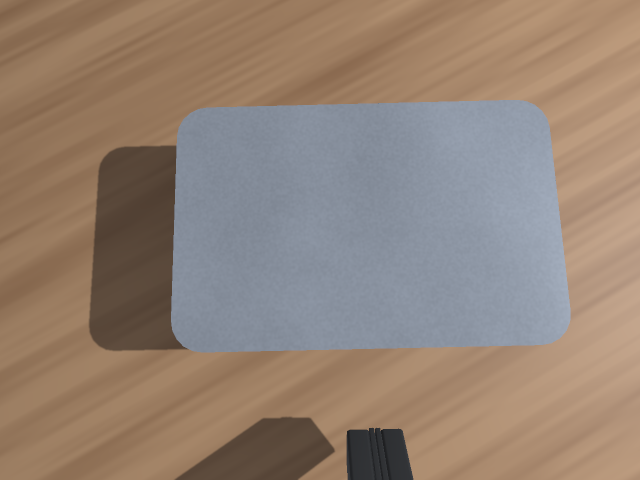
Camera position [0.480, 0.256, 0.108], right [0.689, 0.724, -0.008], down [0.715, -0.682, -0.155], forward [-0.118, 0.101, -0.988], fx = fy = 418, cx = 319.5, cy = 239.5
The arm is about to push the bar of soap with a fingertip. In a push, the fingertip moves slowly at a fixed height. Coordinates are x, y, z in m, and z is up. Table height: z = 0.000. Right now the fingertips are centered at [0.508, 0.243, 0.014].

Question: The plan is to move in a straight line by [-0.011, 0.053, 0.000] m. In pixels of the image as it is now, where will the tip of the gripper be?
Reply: [506, 237]

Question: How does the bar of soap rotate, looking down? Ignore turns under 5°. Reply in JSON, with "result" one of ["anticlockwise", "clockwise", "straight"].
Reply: {"result": "anticlockwise"}

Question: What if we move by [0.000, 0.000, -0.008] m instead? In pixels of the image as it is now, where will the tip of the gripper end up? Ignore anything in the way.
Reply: [371, 432]
